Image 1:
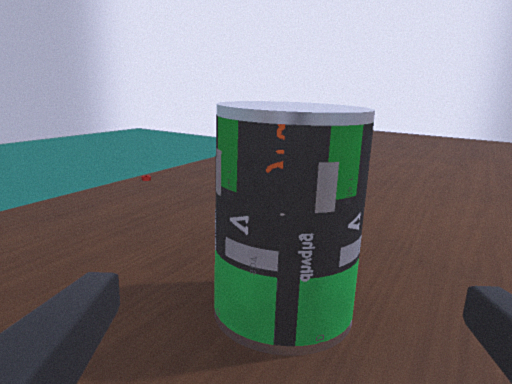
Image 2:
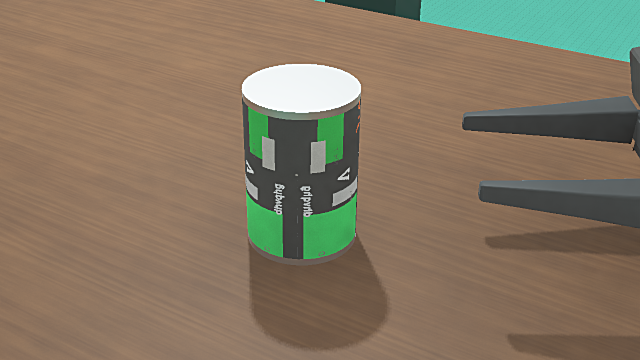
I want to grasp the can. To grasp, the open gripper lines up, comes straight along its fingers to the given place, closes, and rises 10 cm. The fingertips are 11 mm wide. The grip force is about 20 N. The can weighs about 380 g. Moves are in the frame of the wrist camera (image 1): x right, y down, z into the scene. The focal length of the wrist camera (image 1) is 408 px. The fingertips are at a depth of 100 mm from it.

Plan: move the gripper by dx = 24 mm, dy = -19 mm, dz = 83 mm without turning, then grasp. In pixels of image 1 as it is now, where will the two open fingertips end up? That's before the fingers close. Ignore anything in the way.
(234, 202) and (423, 209)

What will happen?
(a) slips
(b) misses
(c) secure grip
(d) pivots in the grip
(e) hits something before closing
e
